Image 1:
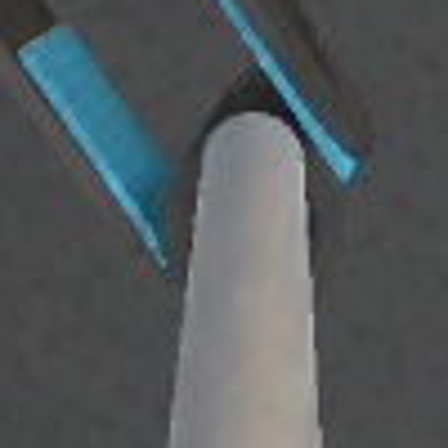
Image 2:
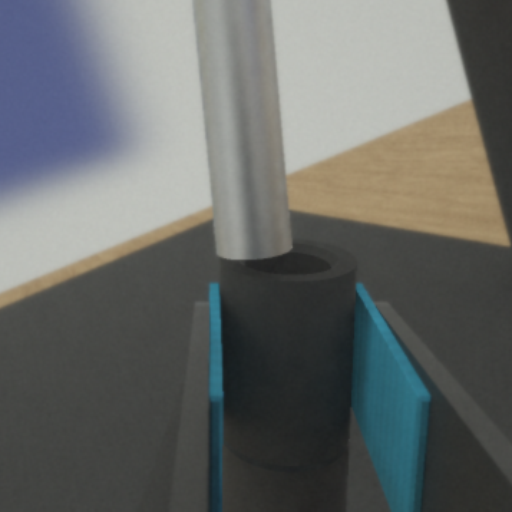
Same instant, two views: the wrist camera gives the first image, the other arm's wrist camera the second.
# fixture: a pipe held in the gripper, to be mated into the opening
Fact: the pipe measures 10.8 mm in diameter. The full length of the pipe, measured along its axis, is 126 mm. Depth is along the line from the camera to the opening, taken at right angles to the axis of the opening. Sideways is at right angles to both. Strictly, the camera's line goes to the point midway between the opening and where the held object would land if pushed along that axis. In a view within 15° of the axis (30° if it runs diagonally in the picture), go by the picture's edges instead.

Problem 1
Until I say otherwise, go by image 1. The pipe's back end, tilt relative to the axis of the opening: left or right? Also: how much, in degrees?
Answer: right, 6 deg
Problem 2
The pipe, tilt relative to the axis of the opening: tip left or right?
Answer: left
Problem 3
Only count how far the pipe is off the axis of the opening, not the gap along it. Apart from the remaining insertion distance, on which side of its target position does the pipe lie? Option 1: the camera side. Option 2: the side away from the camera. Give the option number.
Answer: 1
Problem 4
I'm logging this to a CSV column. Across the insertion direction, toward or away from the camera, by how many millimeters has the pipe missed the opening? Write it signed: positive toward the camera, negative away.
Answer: 8
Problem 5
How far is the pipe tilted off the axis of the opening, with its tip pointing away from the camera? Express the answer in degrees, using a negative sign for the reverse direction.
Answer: 3
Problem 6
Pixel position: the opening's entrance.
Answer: (250, 231)
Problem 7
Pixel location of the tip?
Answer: (253, 161)
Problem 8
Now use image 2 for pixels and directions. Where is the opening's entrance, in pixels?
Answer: (287, 257)
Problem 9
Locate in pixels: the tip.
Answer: (254, 249)
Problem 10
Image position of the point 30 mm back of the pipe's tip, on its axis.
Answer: (234, 36)
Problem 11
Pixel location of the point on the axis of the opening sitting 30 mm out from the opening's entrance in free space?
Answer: (291, 60)
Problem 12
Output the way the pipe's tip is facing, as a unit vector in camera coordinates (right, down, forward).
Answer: [0.10, 0.99, 0.11]
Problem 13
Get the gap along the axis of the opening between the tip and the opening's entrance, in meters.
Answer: 0.003 m
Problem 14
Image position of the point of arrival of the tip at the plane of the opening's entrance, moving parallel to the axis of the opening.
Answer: (254, 272)
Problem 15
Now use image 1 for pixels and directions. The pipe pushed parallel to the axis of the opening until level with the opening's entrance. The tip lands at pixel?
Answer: (256, 154)
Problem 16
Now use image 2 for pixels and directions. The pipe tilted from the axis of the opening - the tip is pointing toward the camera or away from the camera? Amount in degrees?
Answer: toward, 3 deg
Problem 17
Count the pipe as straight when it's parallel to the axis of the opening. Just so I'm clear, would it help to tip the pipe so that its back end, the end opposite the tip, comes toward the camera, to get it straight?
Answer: Yes
